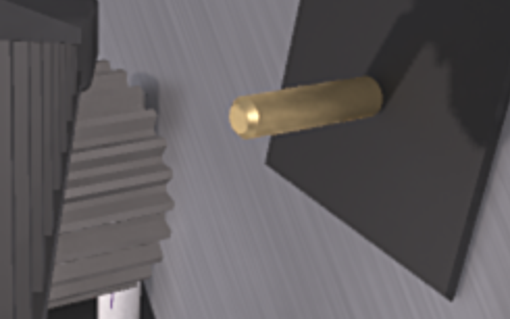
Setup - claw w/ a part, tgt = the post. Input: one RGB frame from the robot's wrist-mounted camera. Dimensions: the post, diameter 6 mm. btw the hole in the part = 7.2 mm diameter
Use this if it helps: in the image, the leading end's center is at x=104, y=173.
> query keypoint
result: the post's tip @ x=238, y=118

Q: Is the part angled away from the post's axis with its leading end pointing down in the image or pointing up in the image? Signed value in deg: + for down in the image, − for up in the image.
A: 0
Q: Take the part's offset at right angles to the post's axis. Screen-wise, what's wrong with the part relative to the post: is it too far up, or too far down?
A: It's too far down on the screen.
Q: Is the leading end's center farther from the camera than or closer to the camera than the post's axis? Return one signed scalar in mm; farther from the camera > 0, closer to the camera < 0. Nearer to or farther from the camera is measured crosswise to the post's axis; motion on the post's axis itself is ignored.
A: -4
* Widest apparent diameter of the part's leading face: 209 px
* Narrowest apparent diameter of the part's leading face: 113 px
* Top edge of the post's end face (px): x=236, y=103
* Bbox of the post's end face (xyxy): [229, 103, 248, 133]
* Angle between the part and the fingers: 53 degrees
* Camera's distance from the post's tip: 19.9 cm
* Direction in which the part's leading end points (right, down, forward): [0.81, -0.09, 0.58]
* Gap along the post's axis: 26 mm
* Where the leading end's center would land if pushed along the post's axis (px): x=261, y=144
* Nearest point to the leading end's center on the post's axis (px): x=82, y=145
